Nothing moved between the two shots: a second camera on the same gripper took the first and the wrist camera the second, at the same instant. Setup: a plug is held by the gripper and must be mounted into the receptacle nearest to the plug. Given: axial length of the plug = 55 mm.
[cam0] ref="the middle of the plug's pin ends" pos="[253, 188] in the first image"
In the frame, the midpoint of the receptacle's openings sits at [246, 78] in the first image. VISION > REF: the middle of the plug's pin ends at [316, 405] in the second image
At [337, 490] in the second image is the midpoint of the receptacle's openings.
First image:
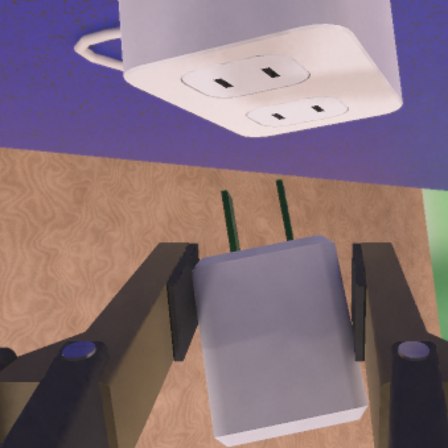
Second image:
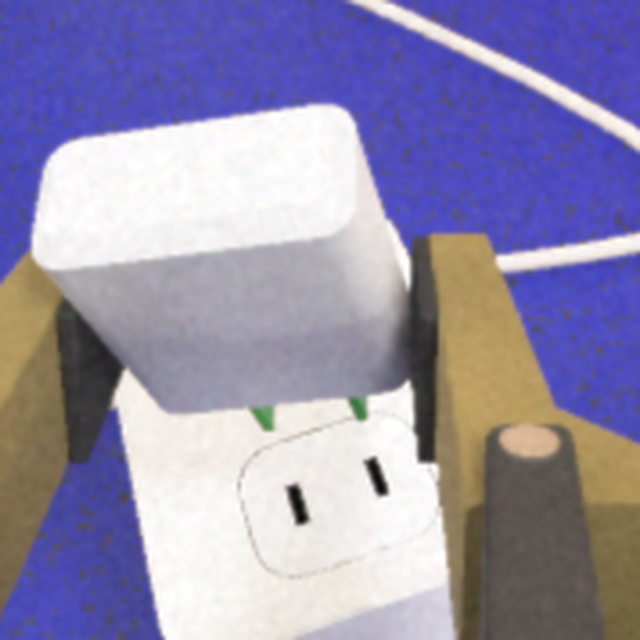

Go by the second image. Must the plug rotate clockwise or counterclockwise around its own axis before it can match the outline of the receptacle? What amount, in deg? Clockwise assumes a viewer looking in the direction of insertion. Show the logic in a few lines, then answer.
Across its tip, its midline runs from [264, 410] to [369, 399]
Matched to the receptacle, that would run from [267, 425] to [366, 384]
So it's rolled about 18° clockwise
=> 18 deg counterclockwise
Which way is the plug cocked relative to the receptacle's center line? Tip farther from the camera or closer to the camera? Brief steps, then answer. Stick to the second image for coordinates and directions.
Tip at [316, 405]
50 mm back along its center line: [200, 197]
If it were straight, that would be at [250, 132]
The difference has a component of 45.6 px closer to the camera
At about 6.86 px/mm, that's 45.6 / 6.86 = 6.6 mm
Its tail end leans asin(6.6 / 50) = 8° that way, so its tip points farther from the camera
=> farther
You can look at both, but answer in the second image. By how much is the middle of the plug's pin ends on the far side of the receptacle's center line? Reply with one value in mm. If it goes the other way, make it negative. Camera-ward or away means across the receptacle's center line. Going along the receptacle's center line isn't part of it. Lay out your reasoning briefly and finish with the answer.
The second image: tip at [316, 405], receptacle at [337, 490]
The first image: tip at [253, 188], receptacle at [246, 78]
Let g be the gap along the axis, d the offset away from the second image's camera, and s the offset to the right in the second image
s ≈ 0.0 mm
In the second image it looks 11.3 mm out along the axis: 0.5 g + 0.87 d = 11.3
In the first image it looks 25.1 mm out along the axis: 0.94 g + 0.32 d + 0.11 s = 25.1
Solving: g = 27.7 mm, d = -2.9 mm
=> -2.9
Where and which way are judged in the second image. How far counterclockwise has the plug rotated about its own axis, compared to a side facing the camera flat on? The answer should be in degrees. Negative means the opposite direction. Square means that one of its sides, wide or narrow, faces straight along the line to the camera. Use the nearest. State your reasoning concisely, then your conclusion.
Across its tip, its midline runs from [264, 410] to [369, 399]
Square to the camera, that would run from [269, 432] to [362, 378]
So it's rolled about 27° clockwise
=> -27
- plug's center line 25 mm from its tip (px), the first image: [271, 292]
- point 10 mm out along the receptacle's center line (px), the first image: [250, 117]
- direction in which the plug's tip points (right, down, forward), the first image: [-0.19, -0.94, 0.27]
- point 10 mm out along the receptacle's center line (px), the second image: [329, 455]
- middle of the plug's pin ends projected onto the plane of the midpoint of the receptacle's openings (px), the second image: [341, 507]
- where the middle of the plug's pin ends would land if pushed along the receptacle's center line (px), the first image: [242, 74]
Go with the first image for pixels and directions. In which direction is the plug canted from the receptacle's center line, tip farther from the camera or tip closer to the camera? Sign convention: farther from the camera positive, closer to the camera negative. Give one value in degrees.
10
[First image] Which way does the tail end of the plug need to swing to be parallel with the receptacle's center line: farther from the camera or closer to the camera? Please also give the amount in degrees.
10 deg farther
